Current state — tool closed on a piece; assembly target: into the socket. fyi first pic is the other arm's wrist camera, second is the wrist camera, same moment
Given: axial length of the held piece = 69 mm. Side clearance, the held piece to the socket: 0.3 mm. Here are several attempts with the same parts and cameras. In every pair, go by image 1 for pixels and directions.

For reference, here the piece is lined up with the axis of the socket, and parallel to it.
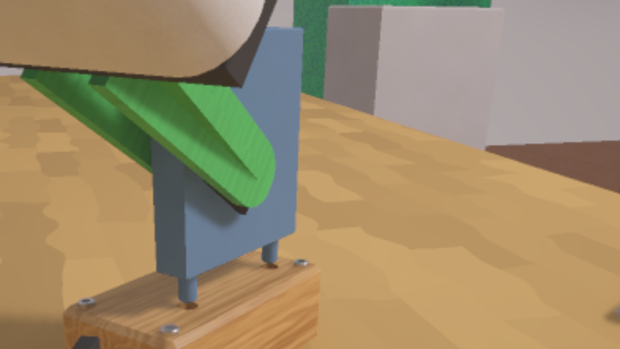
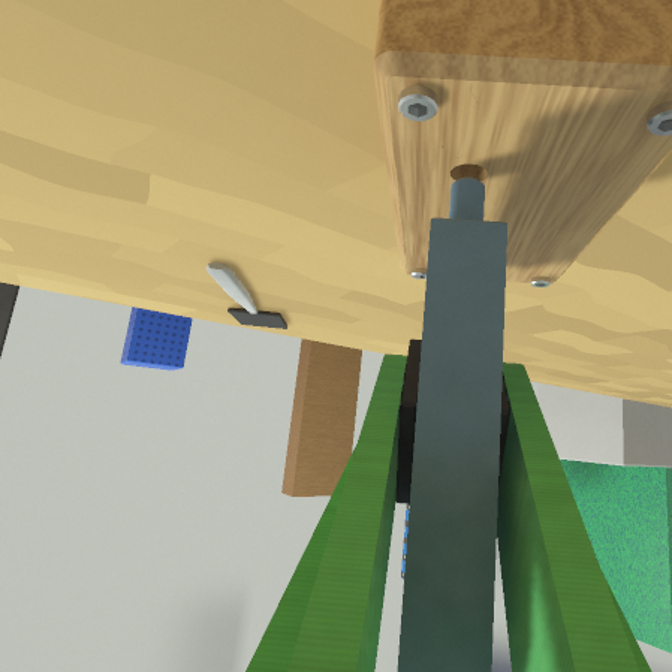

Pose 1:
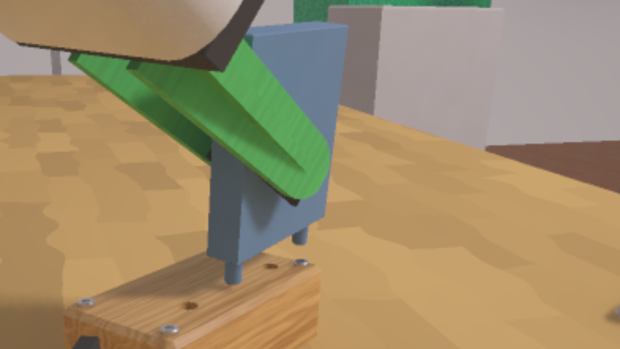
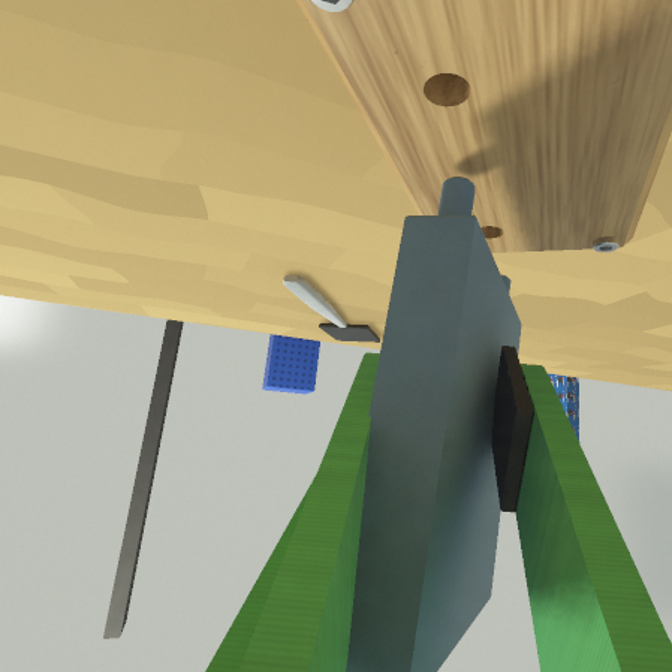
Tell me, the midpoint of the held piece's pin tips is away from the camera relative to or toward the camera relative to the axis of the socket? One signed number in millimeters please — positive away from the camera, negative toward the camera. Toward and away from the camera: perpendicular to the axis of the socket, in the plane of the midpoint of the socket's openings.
14.7

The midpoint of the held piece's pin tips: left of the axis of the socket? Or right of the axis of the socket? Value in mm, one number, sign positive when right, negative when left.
11.1

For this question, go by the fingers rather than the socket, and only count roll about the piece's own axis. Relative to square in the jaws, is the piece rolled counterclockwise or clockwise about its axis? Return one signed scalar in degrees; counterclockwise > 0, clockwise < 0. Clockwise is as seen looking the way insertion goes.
18

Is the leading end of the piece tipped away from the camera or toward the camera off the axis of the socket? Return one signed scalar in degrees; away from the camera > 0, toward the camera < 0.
4

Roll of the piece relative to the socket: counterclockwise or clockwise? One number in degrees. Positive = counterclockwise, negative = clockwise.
3

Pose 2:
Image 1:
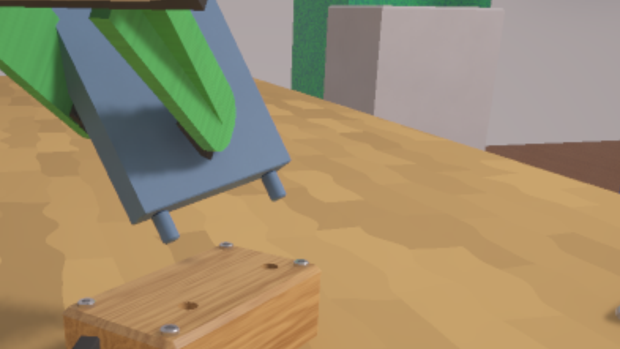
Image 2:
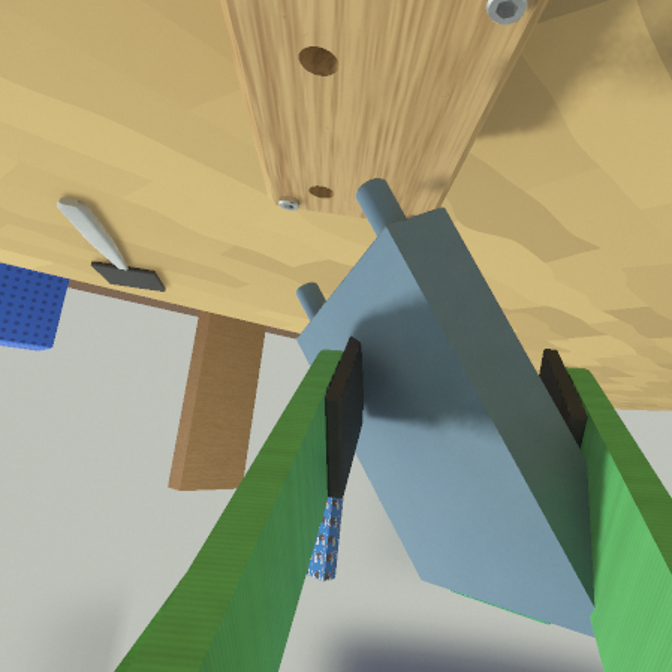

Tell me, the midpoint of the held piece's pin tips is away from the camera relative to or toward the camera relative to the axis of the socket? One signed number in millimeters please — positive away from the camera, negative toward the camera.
5.7

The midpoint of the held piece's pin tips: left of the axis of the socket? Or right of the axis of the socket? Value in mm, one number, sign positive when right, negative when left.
-0.9

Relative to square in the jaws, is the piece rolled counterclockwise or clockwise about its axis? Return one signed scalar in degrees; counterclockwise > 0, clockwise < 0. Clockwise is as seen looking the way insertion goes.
-31

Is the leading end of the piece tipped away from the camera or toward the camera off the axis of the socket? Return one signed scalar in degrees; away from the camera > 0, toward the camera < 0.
-22

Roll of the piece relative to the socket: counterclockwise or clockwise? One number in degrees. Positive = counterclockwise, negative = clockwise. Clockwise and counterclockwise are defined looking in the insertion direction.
-17
